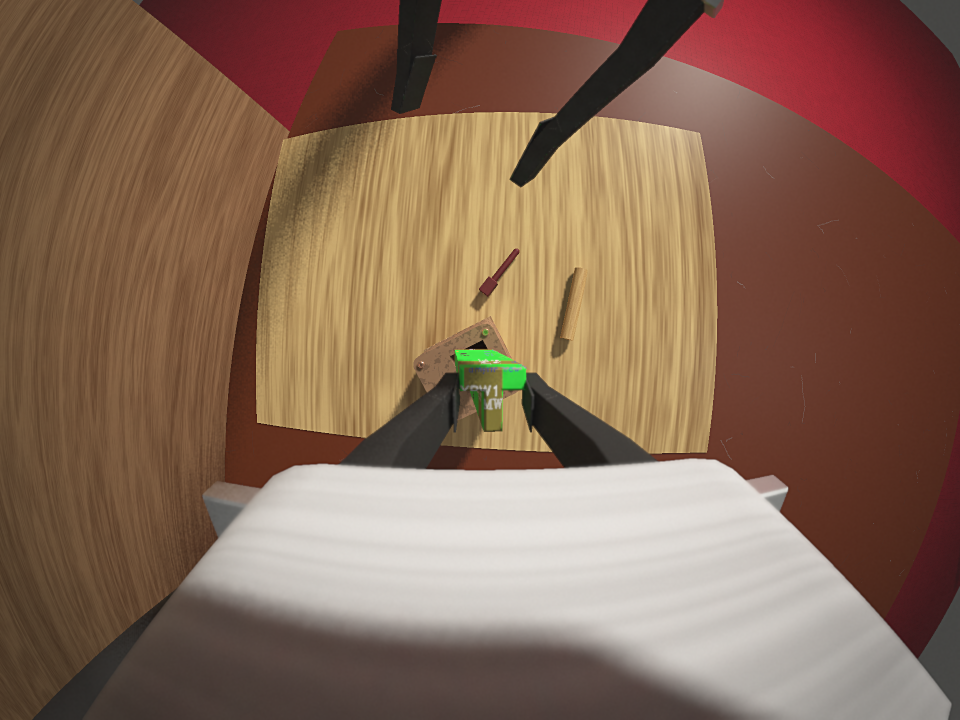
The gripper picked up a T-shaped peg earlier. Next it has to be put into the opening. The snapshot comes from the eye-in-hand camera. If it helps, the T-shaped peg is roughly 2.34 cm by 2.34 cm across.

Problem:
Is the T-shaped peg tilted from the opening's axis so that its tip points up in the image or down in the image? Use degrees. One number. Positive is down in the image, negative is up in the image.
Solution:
+4
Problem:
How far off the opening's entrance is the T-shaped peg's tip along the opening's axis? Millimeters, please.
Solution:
Hard to tell from nearly end-on: about 0 to 17 mm. A side view would settle it.
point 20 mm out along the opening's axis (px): [472, 370]
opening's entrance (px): [474, 364]
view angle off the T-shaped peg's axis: 8°
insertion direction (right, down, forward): [0.04, -0.16, 0.99]
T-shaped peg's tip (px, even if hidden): [473, 368]
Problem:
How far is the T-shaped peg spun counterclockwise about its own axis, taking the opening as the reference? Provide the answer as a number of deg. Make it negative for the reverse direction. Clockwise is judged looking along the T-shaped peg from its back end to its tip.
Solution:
-27
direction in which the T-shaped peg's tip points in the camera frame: [-0.09, -0.09, 0.99]
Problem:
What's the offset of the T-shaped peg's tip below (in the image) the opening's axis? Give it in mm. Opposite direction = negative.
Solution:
+0.2
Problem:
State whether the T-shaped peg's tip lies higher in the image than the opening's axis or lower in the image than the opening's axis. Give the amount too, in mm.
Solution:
0.2 mm lower
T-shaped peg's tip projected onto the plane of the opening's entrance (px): [474, 364]
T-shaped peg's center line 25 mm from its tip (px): [477, 373]
